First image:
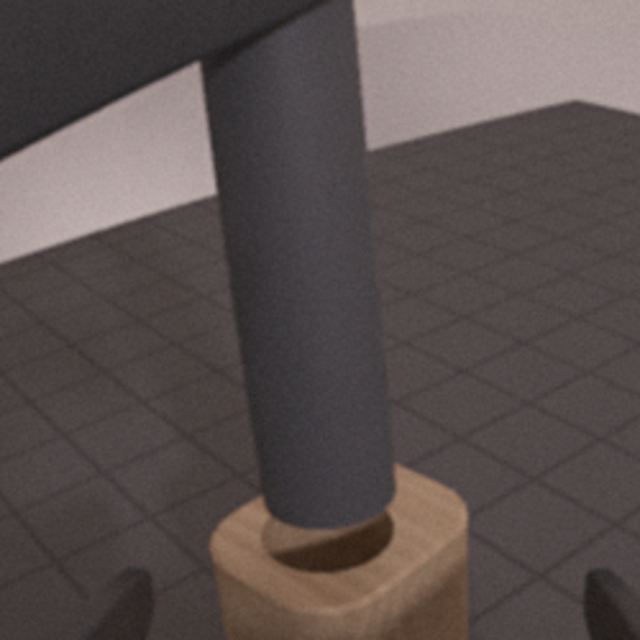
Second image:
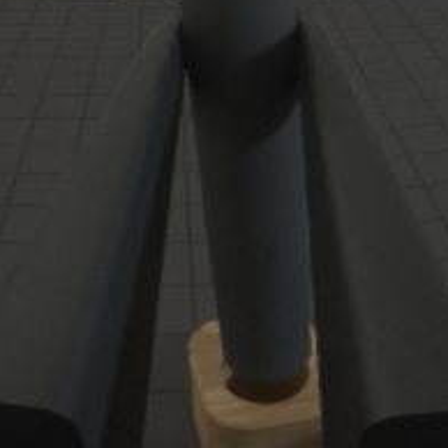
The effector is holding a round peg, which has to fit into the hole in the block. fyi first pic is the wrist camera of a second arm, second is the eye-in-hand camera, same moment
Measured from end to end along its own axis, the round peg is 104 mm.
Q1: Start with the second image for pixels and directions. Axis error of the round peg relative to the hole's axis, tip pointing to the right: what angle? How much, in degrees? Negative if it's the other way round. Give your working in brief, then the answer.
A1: Tip at [267, 350]
50 mm back along its center line: [253, 188]
If it were straight, that would be at [269, 187]
The difference has a component of 16.1 px to the left
At about 4.94 px/mm, that's 16.1 / 4.94 = 3.3 mm
Its back end leans asin(3.3 / 50) = 4° that way, so its tip points to the right
So: +4
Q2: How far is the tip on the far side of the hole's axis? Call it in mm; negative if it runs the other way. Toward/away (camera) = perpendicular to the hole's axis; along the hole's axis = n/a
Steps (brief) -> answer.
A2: The second image: tip at [267, 350], hole at [264, 371]
The first image: tip at [329, 492], hole at [327, 530]
Let g be the gap along the axis, d the offset away from the second image's camera, and s the offset to the right in the second image
s ≈ 0.5 mm
In the second image it looks 5.5 mm out along the axis: 0.65 g + 0.76 d = 5.5
In the first image it looks 0.9 mm across the axis (right is positive): 0.89 d + 0.45 s = 0.9
Solving: g = 7.6 mm, d = 0.8 mm
So: +0.8
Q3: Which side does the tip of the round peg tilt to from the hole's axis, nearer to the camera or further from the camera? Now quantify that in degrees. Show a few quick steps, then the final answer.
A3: Tip at [267, 350]
50 mm back along its center line: [253, 188]
If it were straight, that would be at [269, 187]
The difference has a component of 0.1 px further from the camera
At about 2.77 px/mm, that's 0.1 / 2.77 = 0.0 mm
Its back end leans asin(0.0 / 50) = 0° that way
So: 0 degrees
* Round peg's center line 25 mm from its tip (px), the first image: [311, 346]
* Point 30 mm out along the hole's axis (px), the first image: [312, 366]
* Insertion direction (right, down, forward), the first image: [0.04, 0.85, 0.52]
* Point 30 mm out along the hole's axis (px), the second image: [265, 287]
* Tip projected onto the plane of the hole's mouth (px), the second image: [267, 369]
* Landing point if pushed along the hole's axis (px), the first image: [333, 530]
